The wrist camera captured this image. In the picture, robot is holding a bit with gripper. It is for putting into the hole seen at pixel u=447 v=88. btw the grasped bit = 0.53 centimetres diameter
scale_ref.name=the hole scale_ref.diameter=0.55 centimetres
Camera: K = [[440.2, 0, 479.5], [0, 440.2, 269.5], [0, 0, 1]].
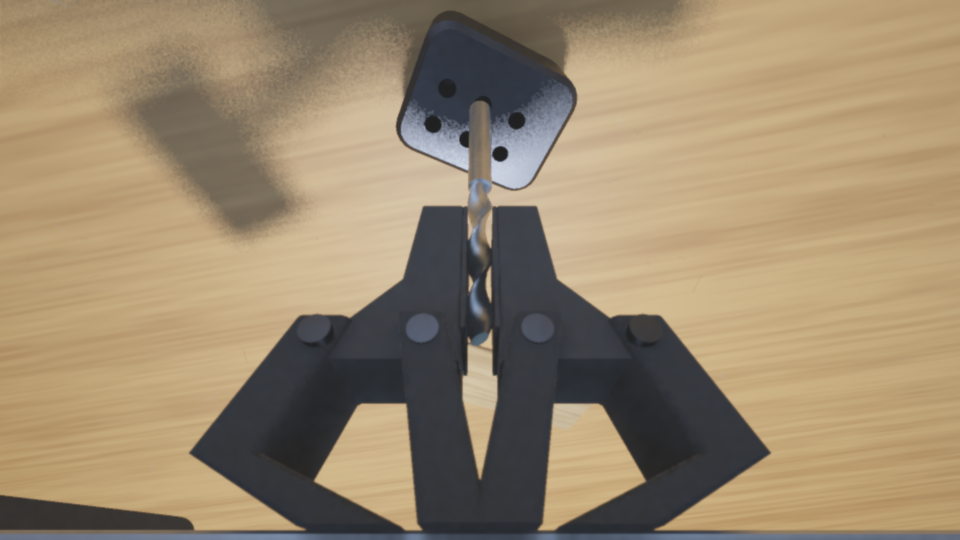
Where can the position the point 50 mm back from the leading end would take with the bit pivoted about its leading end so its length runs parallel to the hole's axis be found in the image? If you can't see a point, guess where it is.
[489, 197]

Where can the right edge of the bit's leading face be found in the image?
[488, 109]

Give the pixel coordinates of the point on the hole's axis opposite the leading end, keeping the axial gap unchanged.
[444, 110]

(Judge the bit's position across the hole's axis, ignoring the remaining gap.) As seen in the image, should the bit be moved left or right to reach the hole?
Left

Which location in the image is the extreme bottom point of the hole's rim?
[447, 98]

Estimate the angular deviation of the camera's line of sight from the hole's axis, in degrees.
14°

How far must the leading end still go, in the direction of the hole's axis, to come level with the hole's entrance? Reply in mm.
Can't tell exactly when looking along the axis: probably 19 to 35 mm. A look from the side would settle it.

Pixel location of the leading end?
[479, 108]

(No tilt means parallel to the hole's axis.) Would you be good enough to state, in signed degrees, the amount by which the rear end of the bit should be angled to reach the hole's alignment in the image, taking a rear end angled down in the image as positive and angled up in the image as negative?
-18°

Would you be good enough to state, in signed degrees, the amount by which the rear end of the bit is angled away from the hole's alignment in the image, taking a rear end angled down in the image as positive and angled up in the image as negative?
+18°

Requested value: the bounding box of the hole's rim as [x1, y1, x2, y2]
[438, 78, 456, 98]

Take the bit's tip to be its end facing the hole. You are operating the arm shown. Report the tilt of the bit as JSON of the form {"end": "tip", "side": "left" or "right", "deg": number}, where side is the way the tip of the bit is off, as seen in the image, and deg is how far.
{"end": "tip", "side": "right", "deg": 2}

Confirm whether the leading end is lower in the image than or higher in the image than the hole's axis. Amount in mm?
0 mm

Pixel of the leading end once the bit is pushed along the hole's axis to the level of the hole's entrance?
[477, 87]
